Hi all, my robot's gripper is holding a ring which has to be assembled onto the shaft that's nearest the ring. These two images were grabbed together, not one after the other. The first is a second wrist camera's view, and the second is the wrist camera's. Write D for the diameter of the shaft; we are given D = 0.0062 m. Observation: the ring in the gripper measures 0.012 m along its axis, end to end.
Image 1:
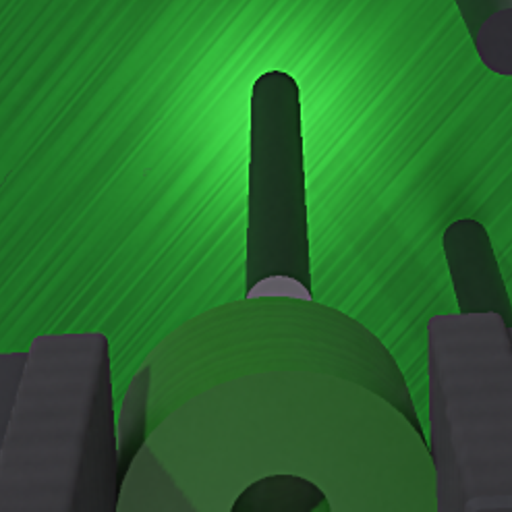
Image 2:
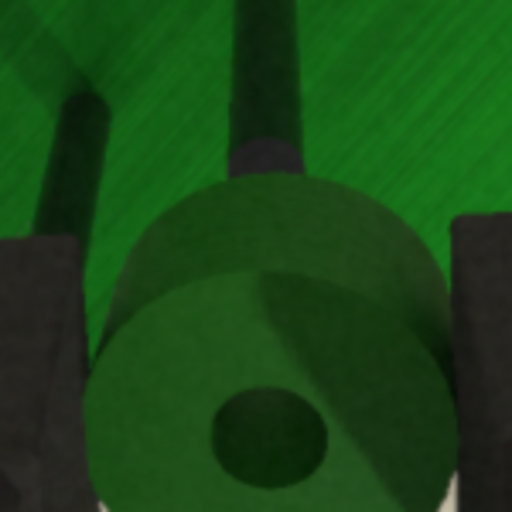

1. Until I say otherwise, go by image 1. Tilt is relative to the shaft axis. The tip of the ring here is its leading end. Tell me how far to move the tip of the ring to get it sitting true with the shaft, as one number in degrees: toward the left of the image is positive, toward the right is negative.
-5°
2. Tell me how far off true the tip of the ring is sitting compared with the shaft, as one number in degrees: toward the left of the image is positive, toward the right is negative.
5°
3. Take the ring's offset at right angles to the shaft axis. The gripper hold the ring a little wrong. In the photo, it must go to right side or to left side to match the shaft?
Right side
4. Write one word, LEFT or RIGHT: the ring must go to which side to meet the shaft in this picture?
RIGHT
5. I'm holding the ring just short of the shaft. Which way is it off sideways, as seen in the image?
Left.
